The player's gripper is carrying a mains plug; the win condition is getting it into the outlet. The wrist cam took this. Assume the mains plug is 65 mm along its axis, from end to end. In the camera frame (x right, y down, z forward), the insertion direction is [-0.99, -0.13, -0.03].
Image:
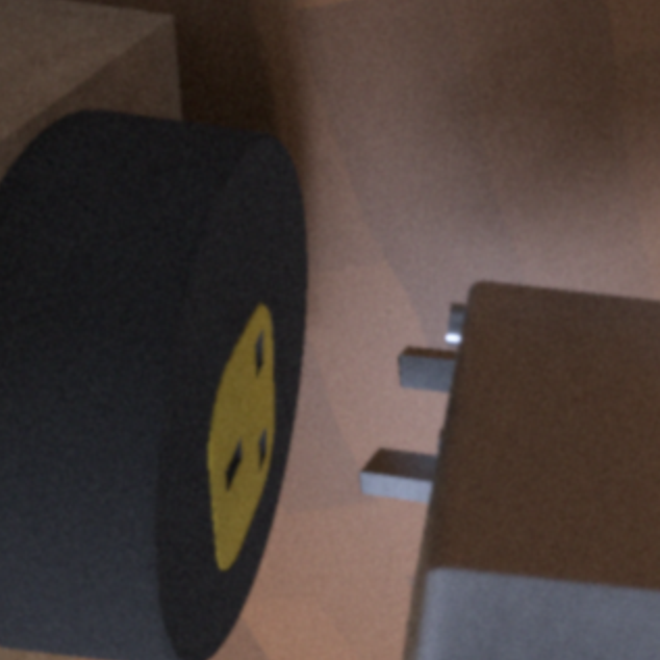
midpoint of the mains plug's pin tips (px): (385, 447)
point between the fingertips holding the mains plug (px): (525, 444)
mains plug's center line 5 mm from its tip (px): (413, 450)
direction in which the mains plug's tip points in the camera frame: [-0.96, -0.10, 0.26]
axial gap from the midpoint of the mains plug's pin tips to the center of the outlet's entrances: 0.024 m
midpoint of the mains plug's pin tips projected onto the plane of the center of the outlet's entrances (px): (244, 428)
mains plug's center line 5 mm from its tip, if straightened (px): (414, 450)

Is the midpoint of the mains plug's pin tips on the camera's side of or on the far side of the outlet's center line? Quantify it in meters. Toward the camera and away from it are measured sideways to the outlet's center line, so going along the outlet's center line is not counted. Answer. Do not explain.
camera's side, 0.002 m

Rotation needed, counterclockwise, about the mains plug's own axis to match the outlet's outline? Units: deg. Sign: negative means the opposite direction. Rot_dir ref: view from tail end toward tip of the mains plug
9

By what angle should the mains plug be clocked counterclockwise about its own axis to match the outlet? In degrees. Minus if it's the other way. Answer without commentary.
9

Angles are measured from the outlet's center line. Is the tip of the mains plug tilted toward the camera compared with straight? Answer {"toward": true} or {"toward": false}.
{"toward": false}

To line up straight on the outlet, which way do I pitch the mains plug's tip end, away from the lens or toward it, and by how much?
Toward the lens, 17°
